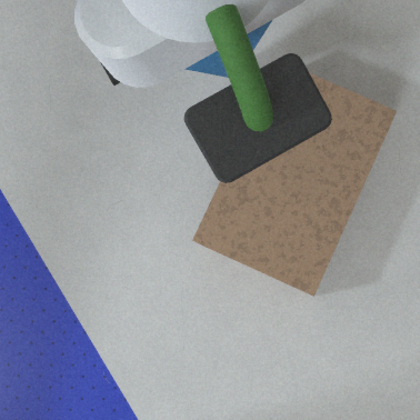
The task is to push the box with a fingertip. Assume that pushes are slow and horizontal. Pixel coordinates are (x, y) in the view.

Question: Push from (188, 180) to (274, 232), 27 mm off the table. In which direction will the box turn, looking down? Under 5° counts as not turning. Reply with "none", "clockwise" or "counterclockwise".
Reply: counterclockwise
